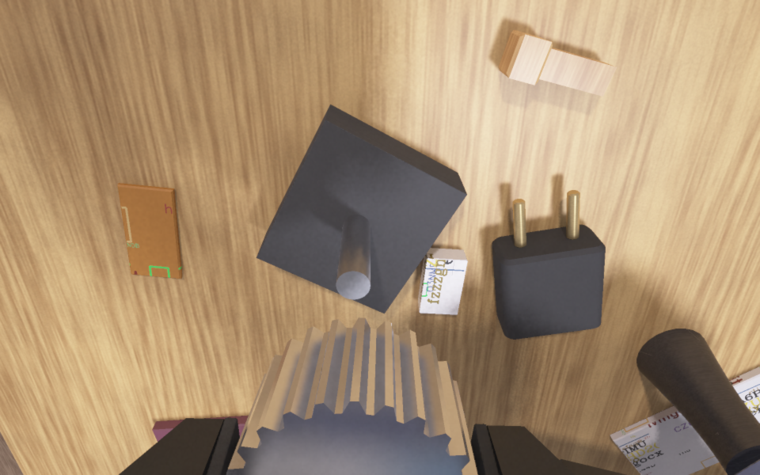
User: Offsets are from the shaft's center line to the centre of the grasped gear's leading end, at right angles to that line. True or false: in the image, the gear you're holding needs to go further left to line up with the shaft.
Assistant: True
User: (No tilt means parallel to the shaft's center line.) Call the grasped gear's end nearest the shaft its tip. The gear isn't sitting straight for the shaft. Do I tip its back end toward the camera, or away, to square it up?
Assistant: Away
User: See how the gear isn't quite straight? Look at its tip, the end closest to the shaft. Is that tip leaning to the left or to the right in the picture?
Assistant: Right
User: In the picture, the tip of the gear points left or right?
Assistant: right
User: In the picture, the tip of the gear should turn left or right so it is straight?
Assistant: left
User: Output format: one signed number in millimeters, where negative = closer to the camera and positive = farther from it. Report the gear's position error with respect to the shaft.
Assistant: -1
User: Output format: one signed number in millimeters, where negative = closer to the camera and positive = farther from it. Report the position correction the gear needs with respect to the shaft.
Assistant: 1
